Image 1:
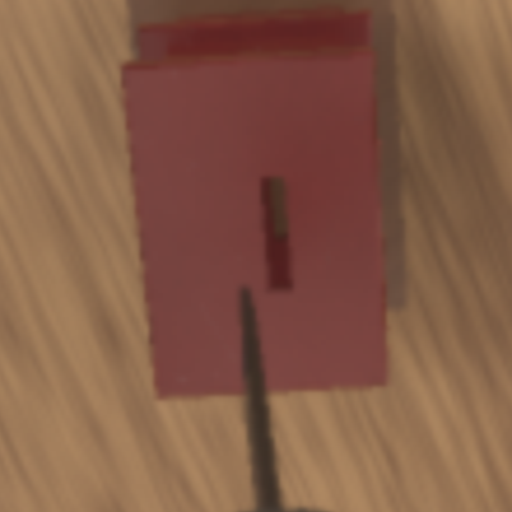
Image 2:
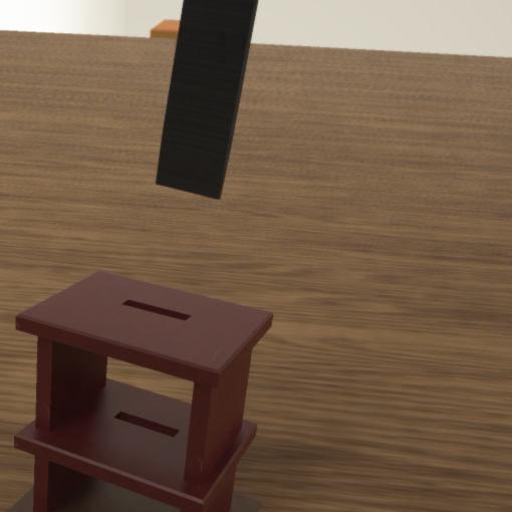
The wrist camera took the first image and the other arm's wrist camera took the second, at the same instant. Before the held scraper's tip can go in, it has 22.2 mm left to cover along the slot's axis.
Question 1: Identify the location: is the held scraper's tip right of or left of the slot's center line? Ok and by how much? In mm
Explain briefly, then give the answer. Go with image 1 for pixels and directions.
Leading end at (246, 339), slot at (276, 235)
Gap along the axis ≈ 22.2 mm
Pushed straight in, it lands at (254, 281)
Its miss has a component of 22.9 px left
Scale that way ≈ 8.95 px/mm
Offset = 22.9 / 8.95 = 2.6 mm
Final answer: Left, 2.6 mm
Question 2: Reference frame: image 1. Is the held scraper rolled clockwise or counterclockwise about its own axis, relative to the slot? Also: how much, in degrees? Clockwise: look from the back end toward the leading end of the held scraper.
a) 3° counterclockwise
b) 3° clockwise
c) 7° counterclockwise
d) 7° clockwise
b
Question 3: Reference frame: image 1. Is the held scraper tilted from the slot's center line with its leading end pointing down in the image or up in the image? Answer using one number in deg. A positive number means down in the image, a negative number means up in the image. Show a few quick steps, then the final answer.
Leading end at (246, 339)
30 mm back along its center line: (260, 446)
If it were straight, that would be at (234, 432)
The difference has a component of 14.4 px down in the image
At about 10.52 px/mm, that's 14.4 / 10.52 = 1.4 mm
Its back end leans asin(1.4 / 30) = 3° that way, so its leading end points up in the image
Final answer: -3
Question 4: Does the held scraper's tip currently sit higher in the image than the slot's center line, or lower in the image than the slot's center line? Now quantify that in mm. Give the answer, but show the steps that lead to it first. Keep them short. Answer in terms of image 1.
Leading end at (246, 339), slot at (276, 235)
Gap along the axis ≈ 22.2 mm
Pushed straight in, it lands at (254, 281)
Its miss has a component of 46.3 px down in the image
Scale that way ≈ 9.26 px/mm
Offset = 46.3 / 9.26 = 5.0 mm
Final answer: Lower, 5.0 mm
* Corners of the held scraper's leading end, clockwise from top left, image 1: (240, 285), (248, 285), (252, 390), (245, 391)
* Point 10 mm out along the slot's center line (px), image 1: (273, 258)
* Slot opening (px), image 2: (156, 309)
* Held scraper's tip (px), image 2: (187, 191)
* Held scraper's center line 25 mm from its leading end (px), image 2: (216, 24)
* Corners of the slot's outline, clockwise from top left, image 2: (121, 304), (128, 299), (191, 315), (185, 320)
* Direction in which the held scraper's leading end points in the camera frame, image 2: [-0.16, 0.95, 0.28]
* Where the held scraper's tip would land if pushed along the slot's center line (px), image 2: (175, 321)
